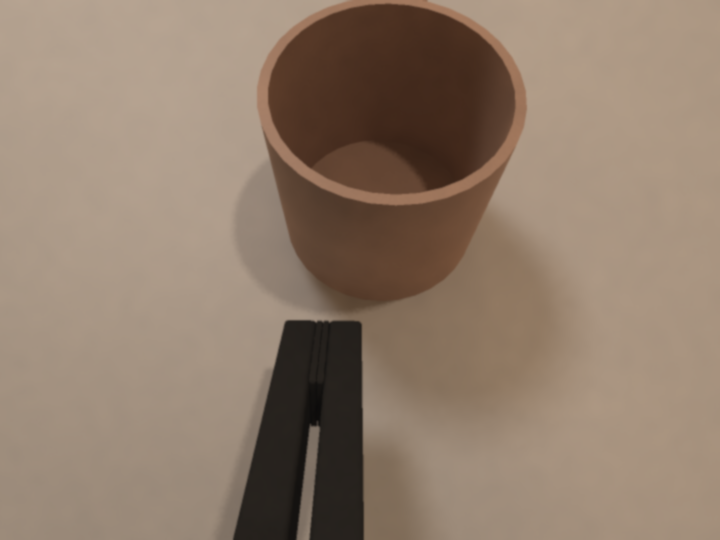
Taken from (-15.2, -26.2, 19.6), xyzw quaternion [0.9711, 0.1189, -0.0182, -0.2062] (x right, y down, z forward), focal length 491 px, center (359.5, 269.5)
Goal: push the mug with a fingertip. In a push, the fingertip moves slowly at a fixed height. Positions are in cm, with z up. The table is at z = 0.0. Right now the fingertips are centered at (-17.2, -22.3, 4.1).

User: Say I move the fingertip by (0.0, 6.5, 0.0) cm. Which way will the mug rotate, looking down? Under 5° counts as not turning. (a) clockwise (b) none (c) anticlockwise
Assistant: b

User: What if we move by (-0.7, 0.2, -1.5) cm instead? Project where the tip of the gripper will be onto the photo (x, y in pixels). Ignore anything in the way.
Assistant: (308, 344)

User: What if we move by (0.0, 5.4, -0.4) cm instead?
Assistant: (362, 208)
